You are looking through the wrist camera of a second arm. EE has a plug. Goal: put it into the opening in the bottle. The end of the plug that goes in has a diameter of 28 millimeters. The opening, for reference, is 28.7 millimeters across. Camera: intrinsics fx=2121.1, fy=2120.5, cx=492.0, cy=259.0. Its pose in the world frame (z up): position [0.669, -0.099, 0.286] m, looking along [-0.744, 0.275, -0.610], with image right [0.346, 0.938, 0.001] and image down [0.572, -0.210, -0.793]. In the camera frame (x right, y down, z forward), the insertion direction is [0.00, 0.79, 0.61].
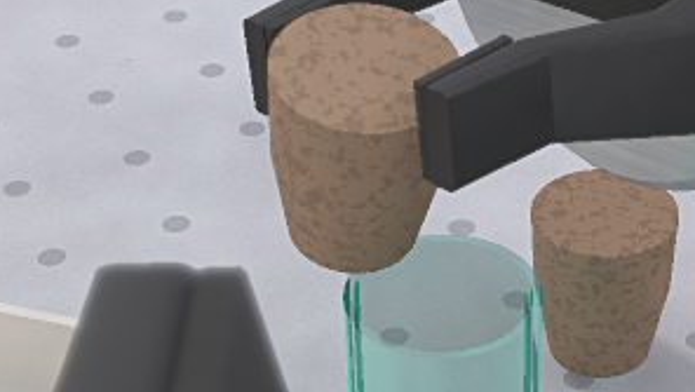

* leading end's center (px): [352, 226]
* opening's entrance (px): [442, 294]
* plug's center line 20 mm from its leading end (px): [360, 137]
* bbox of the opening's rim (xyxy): [353, 240, 532, 351]
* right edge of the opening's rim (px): [532, 291]
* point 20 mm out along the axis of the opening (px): [441, 192]
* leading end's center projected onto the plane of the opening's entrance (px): [353, 242]
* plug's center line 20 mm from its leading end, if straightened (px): [347, 124]

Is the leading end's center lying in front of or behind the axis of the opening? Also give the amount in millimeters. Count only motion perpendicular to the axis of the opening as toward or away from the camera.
15 mm behind

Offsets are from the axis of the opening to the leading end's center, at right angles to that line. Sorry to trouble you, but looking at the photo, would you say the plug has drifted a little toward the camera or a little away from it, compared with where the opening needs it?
away

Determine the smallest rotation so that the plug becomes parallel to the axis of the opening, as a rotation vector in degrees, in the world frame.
[3, -10, 0]

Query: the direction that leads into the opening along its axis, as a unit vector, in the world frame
[0.00, 0.00, -1.00]

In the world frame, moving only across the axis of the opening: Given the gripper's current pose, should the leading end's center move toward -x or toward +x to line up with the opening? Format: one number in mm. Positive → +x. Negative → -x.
18

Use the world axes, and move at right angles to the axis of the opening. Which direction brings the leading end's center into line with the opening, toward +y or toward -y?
+y

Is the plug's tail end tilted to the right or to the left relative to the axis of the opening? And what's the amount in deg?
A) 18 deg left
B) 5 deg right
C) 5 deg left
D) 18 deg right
B

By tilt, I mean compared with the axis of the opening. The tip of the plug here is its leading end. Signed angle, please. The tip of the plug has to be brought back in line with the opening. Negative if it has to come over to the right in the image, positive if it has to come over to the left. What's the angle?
-5°

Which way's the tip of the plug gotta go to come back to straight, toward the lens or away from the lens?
Toward

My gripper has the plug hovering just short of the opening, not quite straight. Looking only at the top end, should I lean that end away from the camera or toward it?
Away from the camera.
